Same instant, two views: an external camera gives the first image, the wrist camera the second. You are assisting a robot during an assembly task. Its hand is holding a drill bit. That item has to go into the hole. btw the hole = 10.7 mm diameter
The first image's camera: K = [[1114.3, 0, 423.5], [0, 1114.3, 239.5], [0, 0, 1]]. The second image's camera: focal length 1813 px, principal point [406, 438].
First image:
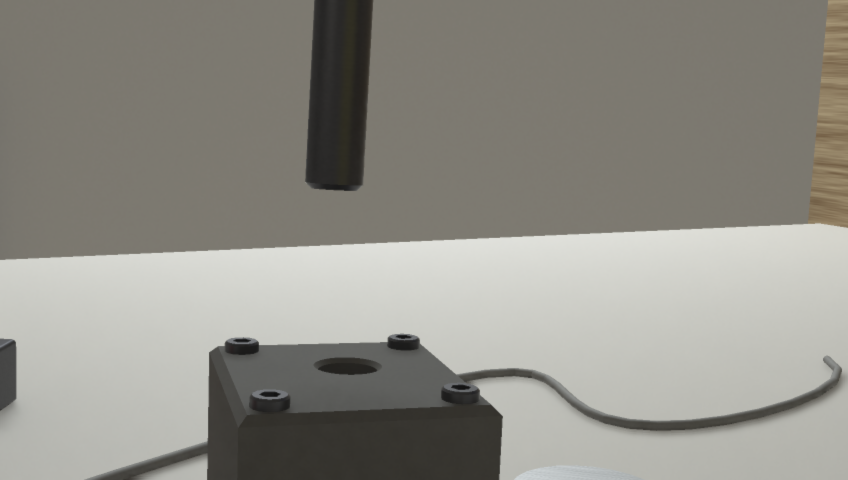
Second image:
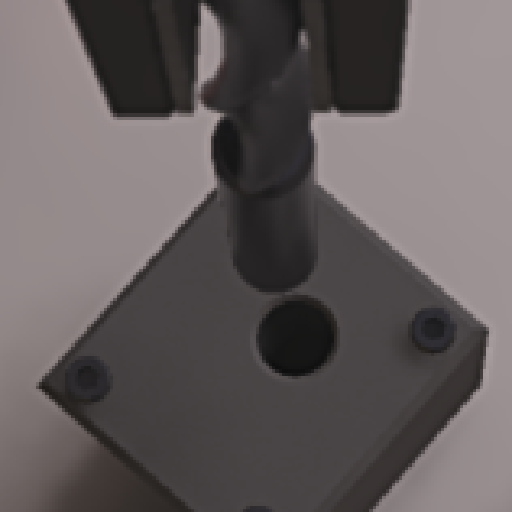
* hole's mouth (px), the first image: [347, 365]
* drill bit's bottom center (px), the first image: [333, 189]
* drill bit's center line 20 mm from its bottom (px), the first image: [339, 76]
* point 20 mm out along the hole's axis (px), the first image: [351, 256]
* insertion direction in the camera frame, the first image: [-0.04, 0.99, 0.14]
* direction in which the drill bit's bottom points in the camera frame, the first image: [-0.06, 1.00, 0.08]
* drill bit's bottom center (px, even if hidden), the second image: [275, 253]
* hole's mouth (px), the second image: [294, 337]
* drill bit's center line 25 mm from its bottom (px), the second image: [268, 195]
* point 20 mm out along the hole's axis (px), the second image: [281, 309]
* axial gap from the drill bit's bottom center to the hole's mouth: 31.5 mm
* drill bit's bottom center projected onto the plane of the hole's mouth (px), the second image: [295, 305]
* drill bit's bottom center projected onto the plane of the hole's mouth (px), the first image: [328, 361]
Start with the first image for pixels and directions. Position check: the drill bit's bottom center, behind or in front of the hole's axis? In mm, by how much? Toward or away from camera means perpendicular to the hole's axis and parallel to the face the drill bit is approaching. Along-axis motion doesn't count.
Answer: 2.8 mm behind
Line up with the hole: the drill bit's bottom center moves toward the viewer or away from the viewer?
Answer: toward
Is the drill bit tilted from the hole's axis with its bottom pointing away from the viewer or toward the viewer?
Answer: toward
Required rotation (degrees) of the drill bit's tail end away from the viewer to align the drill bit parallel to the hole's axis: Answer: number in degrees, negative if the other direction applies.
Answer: -4
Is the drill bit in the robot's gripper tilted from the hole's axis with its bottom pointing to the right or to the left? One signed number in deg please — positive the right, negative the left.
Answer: -1
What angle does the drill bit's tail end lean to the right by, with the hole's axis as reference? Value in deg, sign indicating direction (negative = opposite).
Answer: 1
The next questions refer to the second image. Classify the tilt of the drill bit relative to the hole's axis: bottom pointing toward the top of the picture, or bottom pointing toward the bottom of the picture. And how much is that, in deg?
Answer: 1 deg down
